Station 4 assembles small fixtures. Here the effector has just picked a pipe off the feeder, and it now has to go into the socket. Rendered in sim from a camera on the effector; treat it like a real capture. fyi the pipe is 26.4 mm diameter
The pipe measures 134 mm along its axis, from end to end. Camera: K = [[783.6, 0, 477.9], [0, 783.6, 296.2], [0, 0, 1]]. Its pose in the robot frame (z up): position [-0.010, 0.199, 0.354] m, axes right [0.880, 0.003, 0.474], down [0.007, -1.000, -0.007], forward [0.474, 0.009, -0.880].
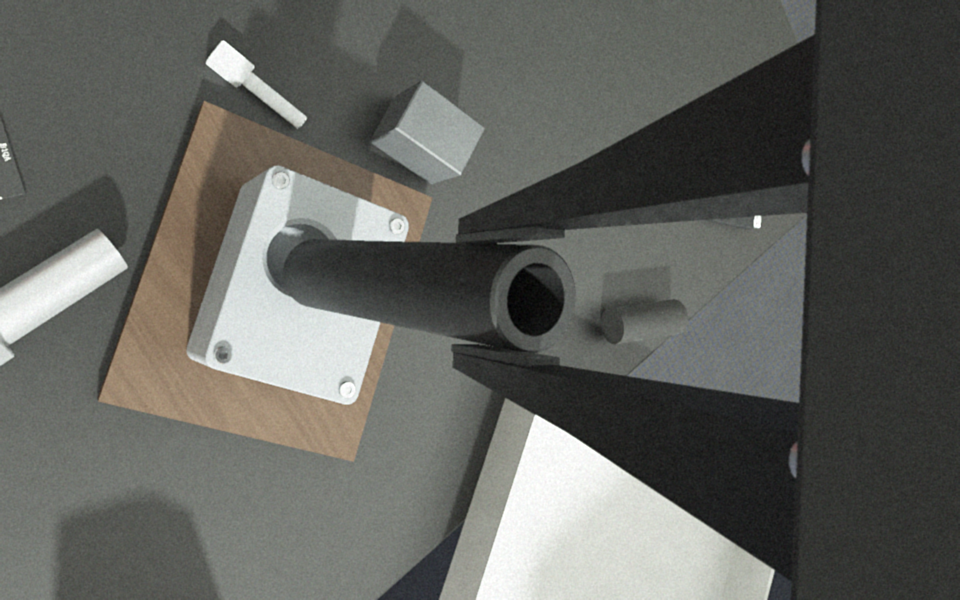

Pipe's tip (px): [316, 273]
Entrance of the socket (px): [303, 258]
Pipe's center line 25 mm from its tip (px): [343, 276]
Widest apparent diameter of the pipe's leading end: 69 px
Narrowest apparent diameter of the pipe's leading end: 64 px
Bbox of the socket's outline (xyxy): [267, 223, 337, 293]
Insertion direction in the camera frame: [-0.47, 0.01, 0.88]
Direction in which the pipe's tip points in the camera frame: [-0.57, -0.07, 0.82]
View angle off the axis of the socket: 16.0°
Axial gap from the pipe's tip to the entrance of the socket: 3.7 mm
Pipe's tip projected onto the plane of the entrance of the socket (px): [313, 273]
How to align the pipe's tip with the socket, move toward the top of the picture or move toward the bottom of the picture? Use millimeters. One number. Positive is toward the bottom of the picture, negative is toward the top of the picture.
-6.4
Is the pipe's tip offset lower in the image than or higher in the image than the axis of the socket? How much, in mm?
Lower, 6.4 mm
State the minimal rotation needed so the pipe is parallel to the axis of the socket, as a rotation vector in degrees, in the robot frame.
[-4, -6, 0]
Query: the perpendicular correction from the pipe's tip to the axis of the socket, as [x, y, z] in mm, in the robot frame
[-4.0, 5.8, 0.0]
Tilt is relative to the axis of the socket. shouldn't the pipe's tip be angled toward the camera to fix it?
no
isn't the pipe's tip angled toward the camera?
yes
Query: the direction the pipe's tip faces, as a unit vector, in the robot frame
[-0.11, 0.08, -0.99]
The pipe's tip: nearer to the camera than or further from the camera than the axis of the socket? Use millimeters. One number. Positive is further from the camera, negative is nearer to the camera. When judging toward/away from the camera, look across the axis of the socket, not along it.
3.0
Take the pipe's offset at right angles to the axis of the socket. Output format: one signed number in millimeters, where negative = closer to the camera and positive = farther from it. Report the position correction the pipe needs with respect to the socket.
-3.0
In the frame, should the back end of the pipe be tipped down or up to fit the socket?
up
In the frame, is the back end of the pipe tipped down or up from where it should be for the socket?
down
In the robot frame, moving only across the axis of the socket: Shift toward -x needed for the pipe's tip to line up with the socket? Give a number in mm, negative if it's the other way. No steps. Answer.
4.0
